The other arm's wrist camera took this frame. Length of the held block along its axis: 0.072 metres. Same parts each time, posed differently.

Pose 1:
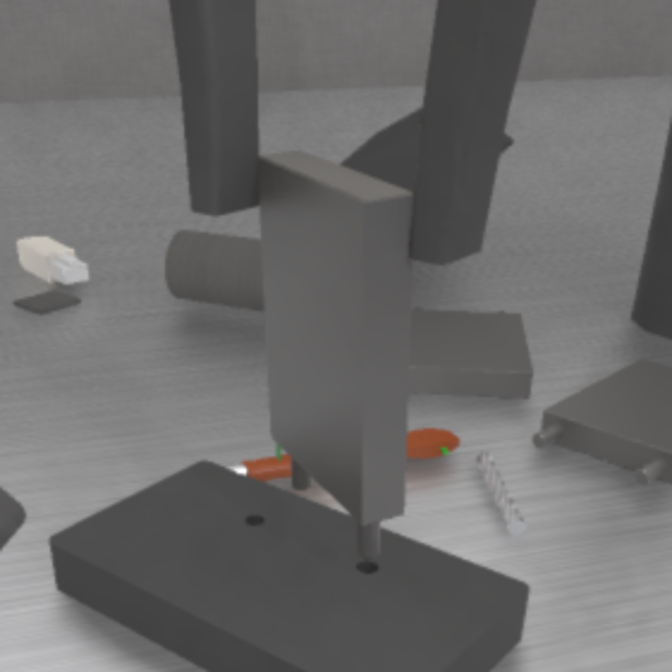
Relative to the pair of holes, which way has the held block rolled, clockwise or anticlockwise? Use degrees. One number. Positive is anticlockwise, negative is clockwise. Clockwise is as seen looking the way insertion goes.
-26.7
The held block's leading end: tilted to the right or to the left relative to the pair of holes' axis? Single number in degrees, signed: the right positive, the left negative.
2.2
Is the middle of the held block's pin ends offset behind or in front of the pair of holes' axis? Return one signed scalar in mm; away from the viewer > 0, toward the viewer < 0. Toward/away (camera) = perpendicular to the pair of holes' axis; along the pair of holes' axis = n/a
-3.5
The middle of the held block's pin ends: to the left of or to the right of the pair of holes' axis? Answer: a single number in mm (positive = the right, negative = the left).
5.4
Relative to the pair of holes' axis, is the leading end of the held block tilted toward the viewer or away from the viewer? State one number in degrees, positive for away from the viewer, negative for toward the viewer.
0.8
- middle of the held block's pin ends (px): [333, 518]
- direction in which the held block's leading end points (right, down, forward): [0.04, 0.83, 0.55]
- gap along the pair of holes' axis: 8.5 mm

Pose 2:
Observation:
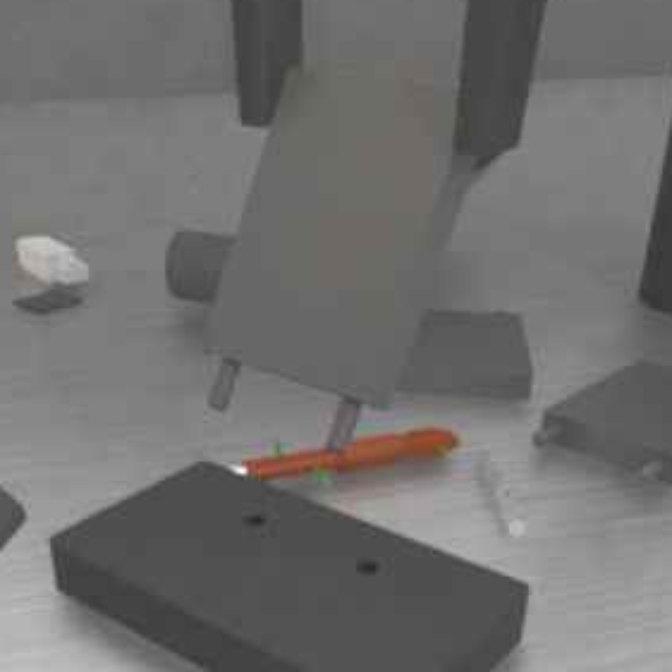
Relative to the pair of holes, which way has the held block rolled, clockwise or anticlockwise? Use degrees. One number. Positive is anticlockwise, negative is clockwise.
0.0
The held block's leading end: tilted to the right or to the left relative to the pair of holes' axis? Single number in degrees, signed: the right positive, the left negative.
-18.7
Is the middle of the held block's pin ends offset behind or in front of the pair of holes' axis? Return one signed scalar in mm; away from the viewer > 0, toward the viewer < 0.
-0.4
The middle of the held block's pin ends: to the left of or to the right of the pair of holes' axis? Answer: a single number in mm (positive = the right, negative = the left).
-8.0
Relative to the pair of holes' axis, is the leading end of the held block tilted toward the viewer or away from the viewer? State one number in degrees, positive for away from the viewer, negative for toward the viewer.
-23.5
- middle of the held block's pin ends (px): [273, 429]
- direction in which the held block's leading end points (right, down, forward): [-0.32, 0.93, 0.16]
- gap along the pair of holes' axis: 28.4 mm

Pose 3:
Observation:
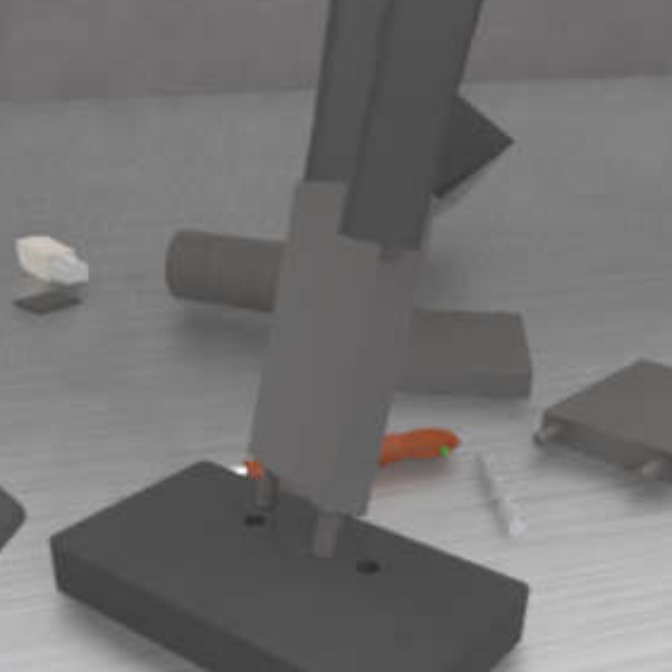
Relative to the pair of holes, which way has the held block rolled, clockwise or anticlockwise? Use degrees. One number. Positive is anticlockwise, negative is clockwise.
-29.8
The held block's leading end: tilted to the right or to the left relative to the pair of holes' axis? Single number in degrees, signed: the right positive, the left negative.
-10.5
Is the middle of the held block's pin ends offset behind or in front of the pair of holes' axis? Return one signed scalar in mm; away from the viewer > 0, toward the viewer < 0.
-3.8
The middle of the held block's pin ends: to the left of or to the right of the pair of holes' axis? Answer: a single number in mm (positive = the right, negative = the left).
-3.7
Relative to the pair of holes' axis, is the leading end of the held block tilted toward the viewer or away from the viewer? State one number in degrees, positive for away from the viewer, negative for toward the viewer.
-14.3
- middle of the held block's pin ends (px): [292, 530]
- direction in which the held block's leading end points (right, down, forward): [-0.19, 0.93, 0.32]
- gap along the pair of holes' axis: 5.5 mm

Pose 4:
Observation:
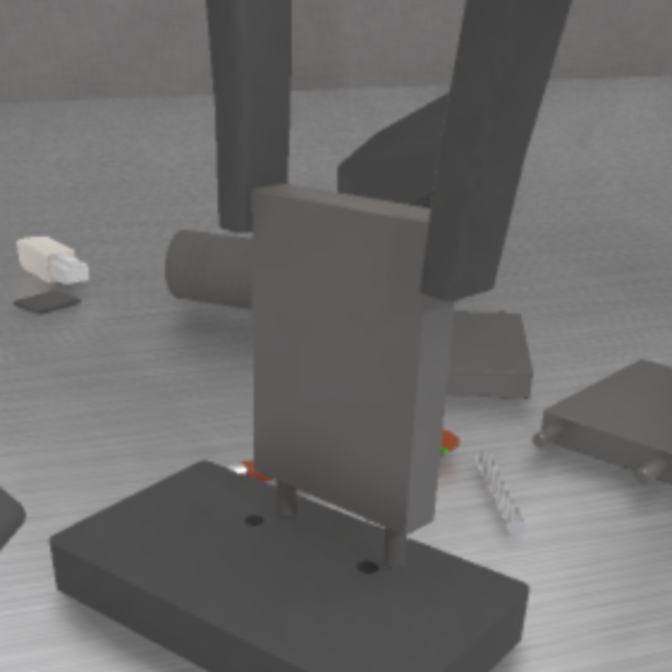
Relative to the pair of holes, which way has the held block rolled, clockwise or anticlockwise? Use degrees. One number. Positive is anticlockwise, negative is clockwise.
-6.2
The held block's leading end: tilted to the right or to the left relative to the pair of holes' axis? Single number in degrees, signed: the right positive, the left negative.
-0.3
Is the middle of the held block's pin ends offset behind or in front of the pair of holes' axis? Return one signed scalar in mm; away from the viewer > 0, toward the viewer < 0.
-2.4
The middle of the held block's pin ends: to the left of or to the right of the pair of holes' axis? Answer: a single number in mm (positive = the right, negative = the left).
6.5
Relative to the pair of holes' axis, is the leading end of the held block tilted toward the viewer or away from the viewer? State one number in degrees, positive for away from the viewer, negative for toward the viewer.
-2.4
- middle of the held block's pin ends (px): [337, 539]
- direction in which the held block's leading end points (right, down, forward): [-0.01, 0.86, 0.51]
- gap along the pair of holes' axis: 2.6 mm

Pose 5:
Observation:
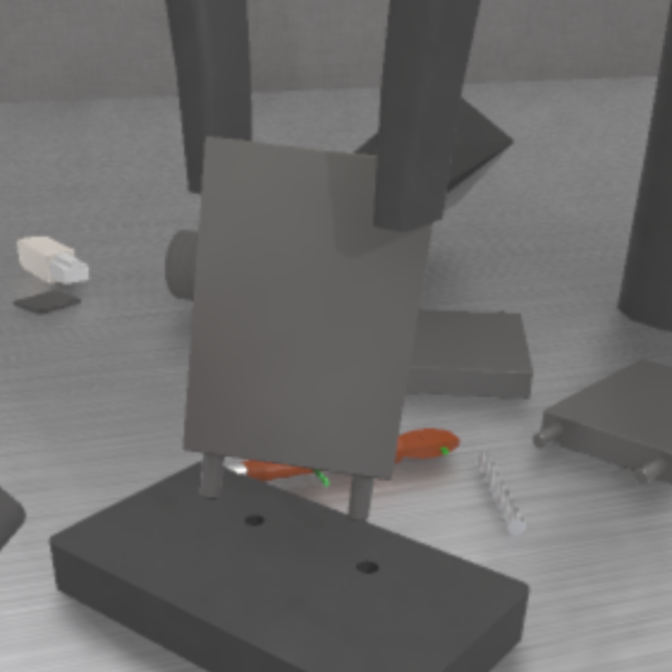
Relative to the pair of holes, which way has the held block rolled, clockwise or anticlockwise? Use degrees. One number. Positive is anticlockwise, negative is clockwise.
30.4
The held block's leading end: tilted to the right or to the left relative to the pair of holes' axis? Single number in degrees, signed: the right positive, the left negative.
-6.2
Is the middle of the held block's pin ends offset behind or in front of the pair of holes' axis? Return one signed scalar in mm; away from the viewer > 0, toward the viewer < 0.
-4.2
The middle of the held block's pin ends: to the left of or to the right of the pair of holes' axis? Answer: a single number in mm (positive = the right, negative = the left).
-5.7
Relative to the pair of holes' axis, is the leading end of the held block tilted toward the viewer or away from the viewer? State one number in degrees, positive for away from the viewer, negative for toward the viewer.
-10.6
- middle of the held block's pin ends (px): [283, 507]
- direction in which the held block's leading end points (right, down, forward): [-0.11, 0.92, 0.38]
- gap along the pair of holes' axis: 11.5 mm

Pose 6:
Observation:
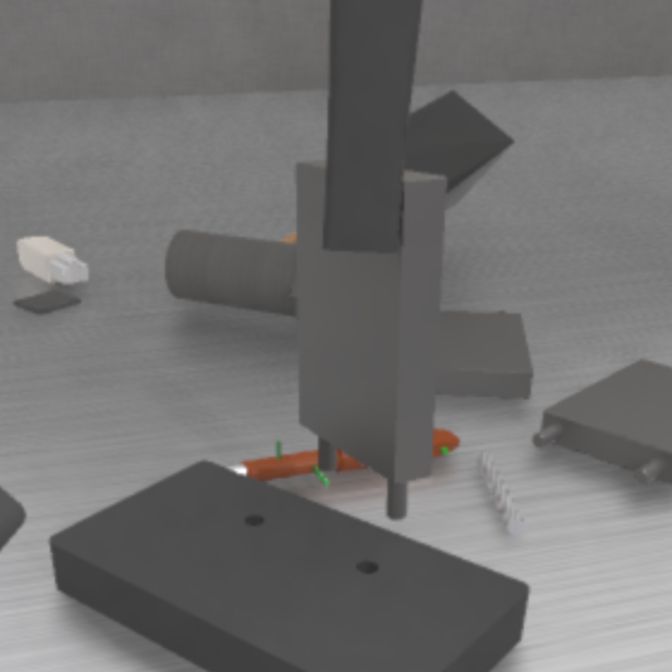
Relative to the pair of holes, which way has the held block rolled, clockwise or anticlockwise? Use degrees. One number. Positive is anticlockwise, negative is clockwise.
-24.4
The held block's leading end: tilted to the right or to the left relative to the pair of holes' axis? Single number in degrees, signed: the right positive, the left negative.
1.5
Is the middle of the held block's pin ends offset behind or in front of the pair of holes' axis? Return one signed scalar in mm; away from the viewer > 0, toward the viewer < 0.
17.0
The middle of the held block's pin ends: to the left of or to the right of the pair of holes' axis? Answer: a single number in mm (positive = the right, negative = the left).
11.6
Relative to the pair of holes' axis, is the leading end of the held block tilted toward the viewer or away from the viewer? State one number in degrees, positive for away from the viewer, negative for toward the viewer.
-5.0
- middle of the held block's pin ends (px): [359, 492]
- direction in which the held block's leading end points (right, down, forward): [0.02, 0.88, 0.47]
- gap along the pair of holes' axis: 4.4 mm

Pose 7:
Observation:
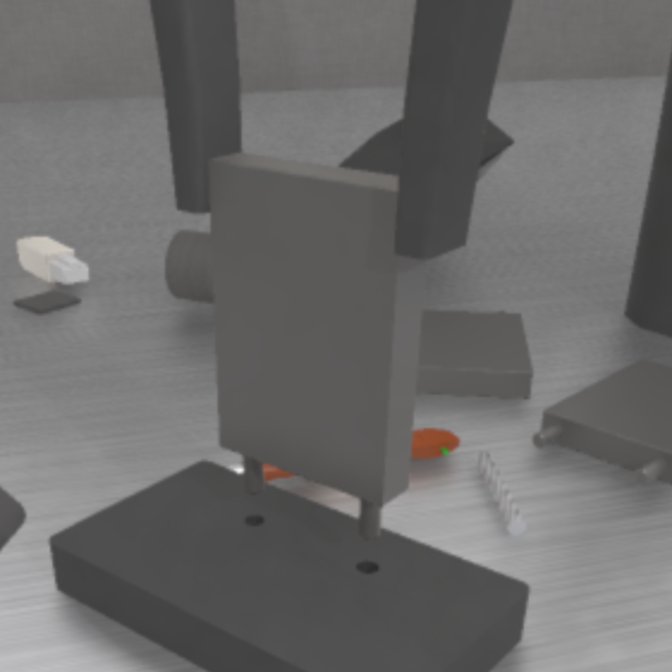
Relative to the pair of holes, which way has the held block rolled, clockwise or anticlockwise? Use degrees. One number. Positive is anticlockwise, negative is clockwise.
0.0
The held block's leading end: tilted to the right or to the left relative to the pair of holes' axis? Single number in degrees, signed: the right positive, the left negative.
0.0
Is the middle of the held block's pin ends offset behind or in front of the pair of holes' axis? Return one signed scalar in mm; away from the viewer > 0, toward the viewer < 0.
0.0
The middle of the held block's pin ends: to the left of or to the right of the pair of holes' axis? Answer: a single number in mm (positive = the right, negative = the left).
0.0
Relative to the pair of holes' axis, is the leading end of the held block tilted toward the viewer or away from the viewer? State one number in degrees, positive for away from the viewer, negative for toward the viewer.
0.0
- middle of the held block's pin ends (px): [309, 511]
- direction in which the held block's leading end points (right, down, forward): [0.00, 0.84, 0.54]
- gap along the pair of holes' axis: 8.1 mm
